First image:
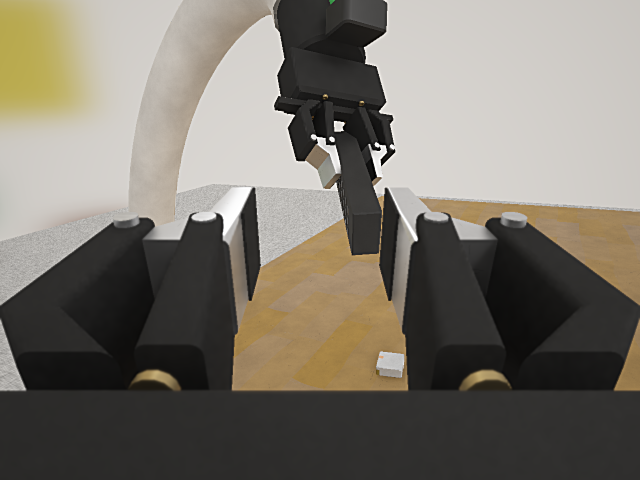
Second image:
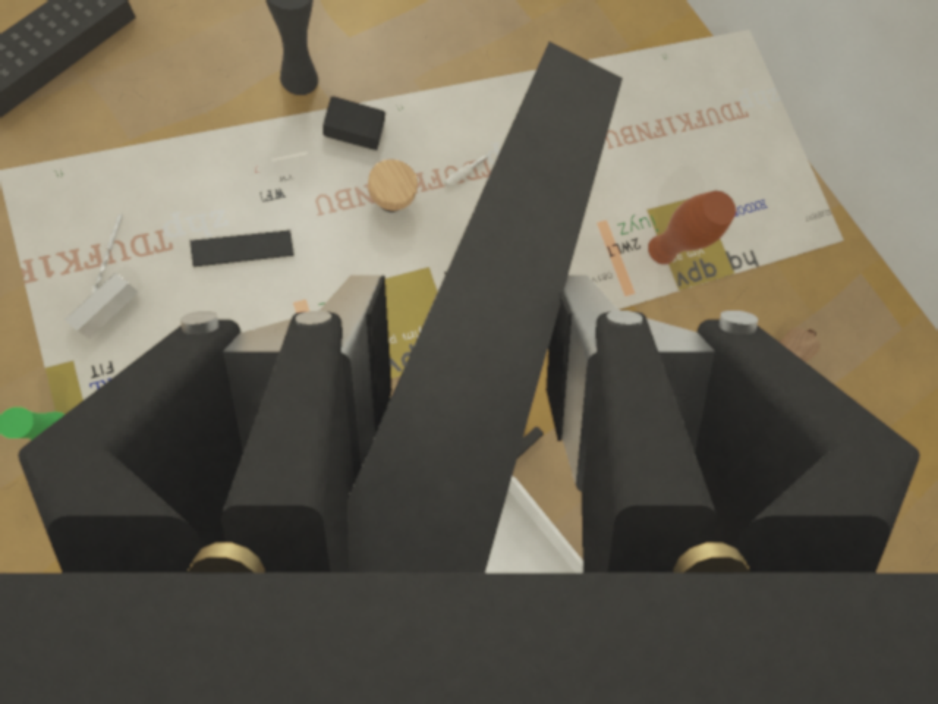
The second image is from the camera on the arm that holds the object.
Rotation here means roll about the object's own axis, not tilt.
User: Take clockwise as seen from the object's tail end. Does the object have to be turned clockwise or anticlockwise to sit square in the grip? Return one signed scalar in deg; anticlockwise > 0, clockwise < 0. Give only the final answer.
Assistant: 18
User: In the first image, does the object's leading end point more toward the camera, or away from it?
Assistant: toward
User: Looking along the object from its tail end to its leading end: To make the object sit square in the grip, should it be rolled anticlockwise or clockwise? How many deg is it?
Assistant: anticlockwise, 18°
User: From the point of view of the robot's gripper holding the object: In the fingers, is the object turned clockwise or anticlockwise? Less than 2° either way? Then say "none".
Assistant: clockwise
